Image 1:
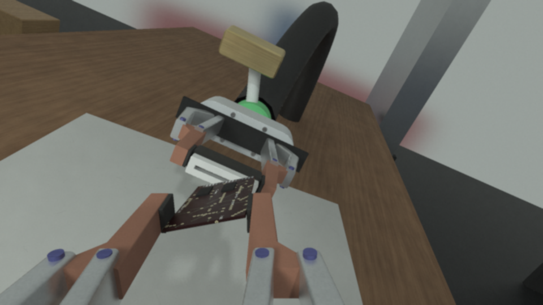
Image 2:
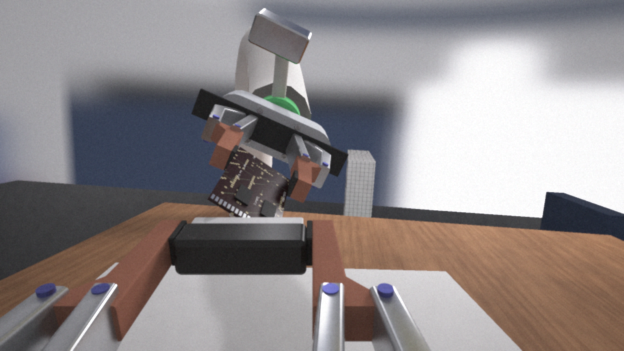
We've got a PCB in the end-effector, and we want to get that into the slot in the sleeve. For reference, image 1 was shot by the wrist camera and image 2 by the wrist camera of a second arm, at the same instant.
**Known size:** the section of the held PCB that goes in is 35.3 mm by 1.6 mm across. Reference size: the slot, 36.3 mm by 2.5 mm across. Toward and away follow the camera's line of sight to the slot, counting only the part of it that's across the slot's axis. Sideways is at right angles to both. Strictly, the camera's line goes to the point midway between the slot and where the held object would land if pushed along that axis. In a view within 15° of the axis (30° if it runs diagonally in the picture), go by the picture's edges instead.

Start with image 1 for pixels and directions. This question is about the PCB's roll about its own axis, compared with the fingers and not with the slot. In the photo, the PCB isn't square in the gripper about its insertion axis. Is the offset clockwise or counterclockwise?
Counterclockwise

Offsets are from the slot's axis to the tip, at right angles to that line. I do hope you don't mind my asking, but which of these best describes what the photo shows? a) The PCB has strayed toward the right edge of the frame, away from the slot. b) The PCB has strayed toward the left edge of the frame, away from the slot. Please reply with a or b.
a

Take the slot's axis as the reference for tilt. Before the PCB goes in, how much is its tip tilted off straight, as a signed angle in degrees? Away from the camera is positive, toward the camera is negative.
+5.5°

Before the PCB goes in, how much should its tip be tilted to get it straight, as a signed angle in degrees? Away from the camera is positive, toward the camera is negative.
-5.5°

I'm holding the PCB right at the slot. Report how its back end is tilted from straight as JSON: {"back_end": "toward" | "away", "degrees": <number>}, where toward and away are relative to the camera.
{"back_end": "toward", "degrees": 5.5}

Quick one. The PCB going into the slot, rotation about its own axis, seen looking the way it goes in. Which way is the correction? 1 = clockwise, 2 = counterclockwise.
1
